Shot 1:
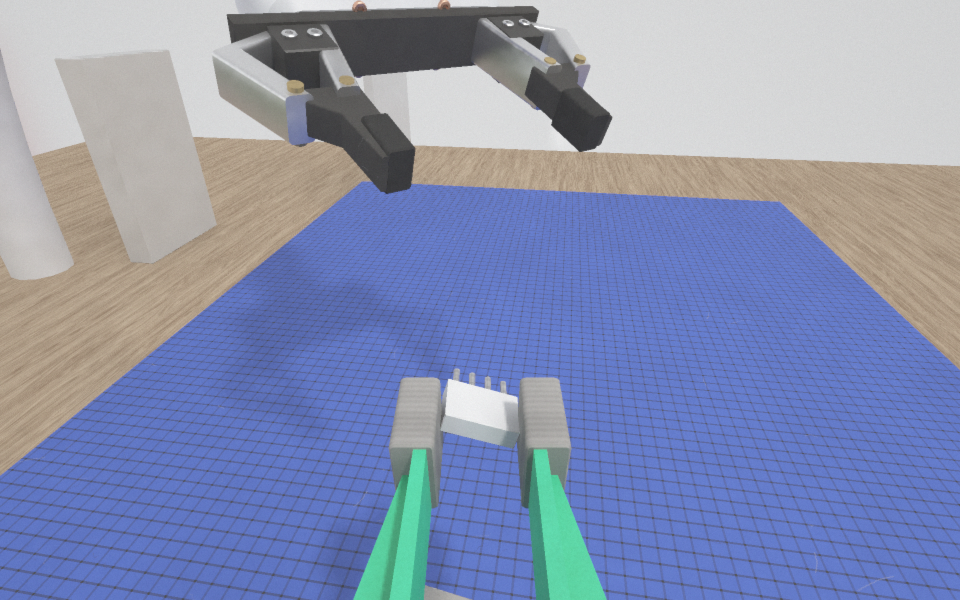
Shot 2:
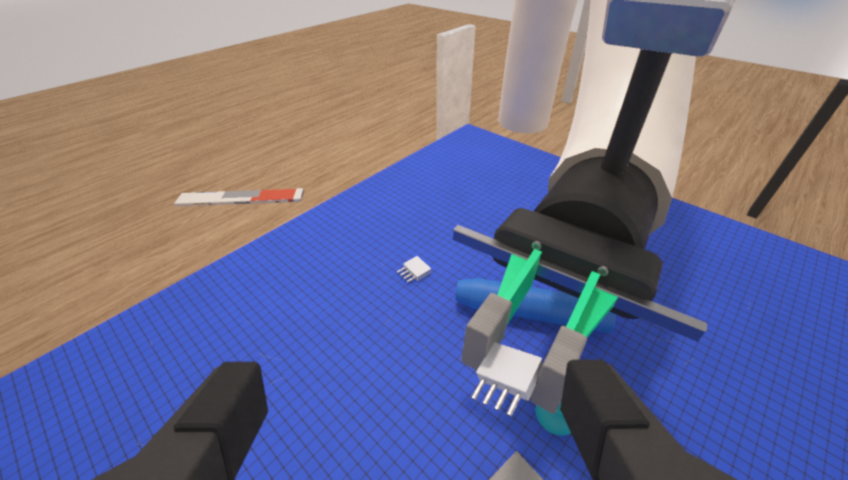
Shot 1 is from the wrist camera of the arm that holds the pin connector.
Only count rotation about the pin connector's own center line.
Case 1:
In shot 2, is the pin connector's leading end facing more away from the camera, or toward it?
toward
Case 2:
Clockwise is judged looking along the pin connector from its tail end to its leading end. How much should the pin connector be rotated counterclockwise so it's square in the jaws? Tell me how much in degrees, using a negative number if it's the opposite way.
18
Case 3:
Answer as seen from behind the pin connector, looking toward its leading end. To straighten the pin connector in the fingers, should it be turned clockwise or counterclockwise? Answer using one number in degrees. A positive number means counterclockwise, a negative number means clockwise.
18
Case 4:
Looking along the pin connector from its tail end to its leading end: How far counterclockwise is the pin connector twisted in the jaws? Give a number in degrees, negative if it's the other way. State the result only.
-18
